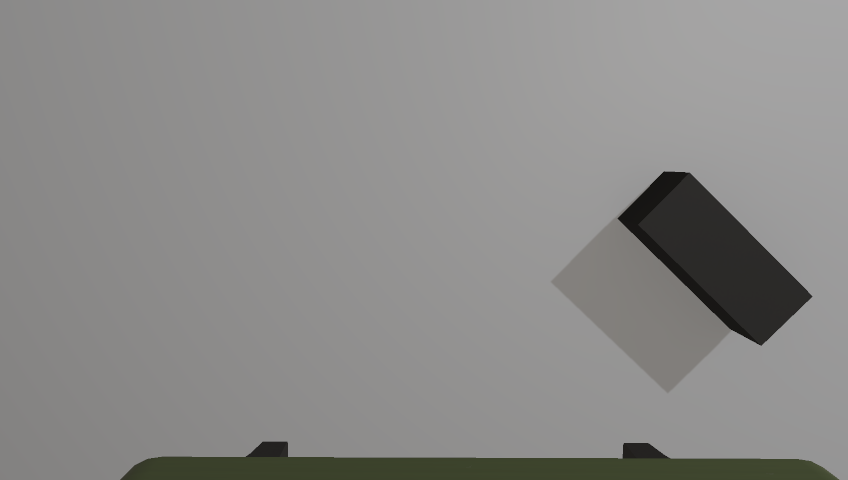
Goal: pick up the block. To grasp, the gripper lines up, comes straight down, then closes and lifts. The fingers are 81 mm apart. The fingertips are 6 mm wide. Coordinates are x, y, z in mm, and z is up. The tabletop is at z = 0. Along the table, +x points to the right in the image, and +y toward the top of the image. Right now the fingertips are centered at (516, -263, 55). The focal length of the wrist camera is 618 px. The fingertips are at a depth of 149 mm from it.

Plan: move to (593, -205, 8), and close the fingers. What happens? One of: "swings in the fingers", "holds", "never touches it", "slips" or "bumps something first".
slips

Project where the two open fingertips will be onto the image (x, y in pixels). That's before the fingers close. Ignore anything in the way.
(568, 200) and (831, 202)

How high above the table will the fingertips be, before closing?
8 mm

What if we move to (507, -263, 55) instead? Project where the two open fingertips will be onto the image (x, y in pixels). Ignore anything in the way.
(250, 452) and (586, 453)

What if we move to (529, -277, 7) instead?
(361, 425) and (612, 426)

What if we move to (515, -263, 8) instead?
(316, 383) and (572, 384)

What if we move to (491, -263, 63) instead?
(174, 469) and (529, 470)

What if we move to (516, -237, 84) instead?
(251, 399) and (680, 401)

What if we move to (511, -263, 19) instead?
(297, 396) and (568, 397)

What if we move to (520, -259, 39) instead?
(316, 412) and (618, 413)
